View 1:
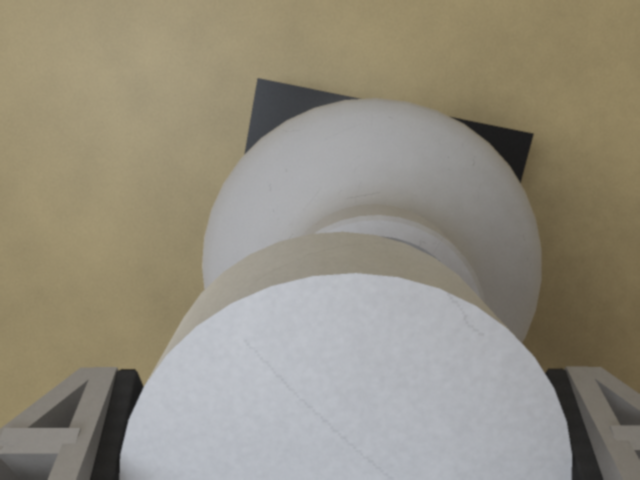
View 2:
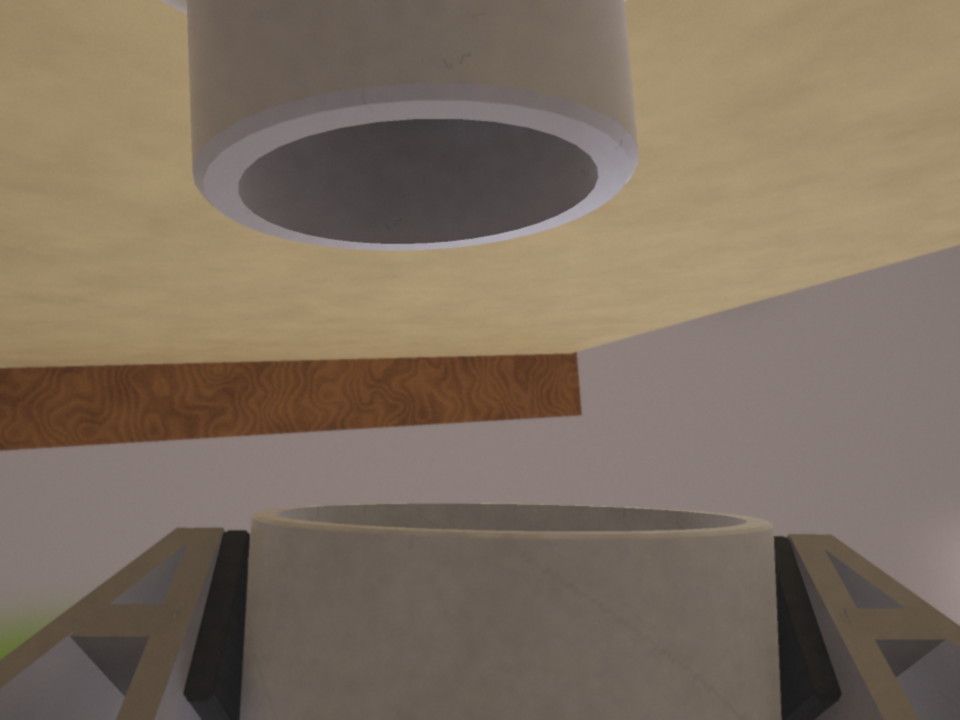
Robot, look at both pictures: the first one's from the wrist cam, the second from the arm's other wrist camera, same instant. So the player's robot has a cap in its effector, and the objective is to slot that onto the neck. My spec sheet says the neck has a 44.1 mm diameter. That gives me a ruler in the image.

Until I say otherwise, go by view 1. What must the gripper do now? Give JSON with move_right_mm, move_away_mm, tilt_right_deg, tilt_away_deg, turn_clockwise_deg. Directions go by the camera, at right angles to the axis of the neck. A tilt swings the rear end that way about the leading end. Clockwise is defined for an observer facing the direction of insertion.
{"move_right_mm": 6.6, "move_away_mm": 0.4, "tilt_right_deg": -5, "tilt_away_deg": -3, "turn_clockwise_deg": 0}
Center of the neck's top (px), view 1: [375, 325]
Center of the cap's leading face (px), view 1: [337, 400]
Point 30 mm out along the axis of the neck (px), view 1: [383, 393]
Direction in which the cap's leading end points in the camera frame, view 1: [-0.03, -0.23, 0.97]
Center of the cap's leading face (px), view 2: [508, 513]
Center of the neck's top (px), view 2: [421, 196]
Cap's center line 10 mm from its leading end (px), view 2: [507, 617]
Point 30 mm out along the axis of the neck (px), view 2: [440, 489]
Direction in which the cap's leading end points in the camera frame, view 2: [0.01, -0.99, 0.14]
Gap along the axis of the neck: 32.9 mm
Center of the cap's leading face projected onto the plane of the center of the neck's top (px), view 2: [485, 193]
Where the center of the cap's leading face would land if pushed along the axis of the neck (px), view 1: [341, 324]

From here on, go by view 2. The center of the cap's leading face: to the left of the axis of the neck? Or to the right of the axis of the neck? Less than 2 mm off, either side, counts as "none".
Right

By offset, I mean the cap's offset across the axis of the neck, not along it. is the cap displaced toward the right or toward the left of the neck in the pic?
toward the right
